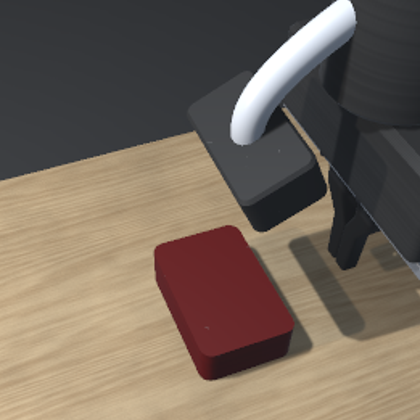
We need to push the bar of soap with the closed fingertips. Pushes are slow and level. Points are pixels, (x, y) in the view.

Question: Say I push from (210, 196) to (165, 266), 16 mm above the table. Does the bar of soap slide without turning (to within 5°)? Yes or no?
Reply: No
